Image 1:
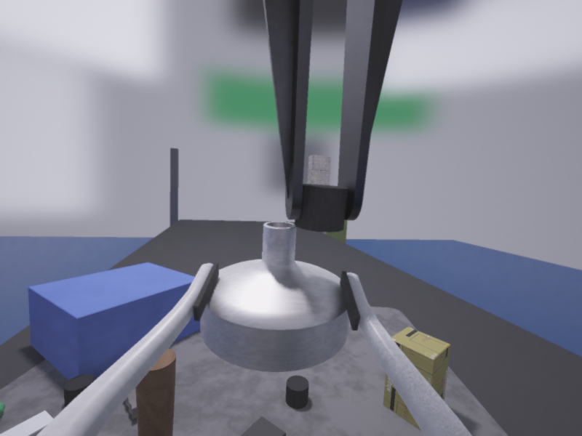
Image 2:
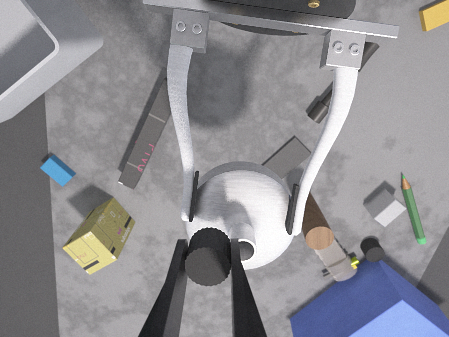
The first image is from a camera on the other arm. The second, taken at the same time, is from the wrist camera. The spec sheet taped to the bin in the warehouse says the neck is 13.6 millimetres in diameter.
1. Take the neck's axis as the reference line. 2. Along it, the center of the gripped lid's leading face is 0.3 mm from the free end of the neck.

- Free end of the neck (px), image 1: (280, 224)
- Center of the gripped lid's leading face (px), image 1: (318, 226)
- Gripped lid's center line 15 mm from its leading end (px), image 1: (322, 189)
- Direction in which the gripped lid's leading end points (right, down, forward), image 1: [-0.07, 0.98, 0.18]
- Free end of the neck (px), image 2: (242, 251)
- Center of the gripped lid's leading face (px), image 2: (210, 245)
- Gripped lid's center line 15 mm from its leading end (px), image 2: (207, 265)
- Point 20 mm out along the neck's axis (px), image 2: (244, 278)
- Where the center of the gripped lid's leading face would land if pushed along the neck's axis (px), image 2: (210, 245)
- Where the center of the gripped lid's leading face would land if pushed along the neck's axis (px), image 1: (318, 227)
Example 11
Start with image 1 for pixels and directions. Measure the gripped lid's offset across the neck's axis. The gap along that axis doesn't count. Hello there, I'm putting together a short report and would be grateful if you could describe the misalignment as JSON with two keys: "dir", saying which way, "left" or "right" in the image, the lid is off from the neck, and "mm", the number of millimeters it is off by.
{"dir": "right", "mm": 15.9}
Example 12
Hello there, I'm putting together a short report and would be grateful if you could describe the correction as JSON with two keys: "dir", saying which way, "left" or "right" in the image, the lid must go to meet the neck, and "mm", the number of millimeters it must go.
{"dir": "left", "mm": 15.9}
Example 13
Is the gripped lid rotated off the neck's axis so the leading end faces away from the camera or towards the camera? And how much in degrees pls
Towards, 0.1°
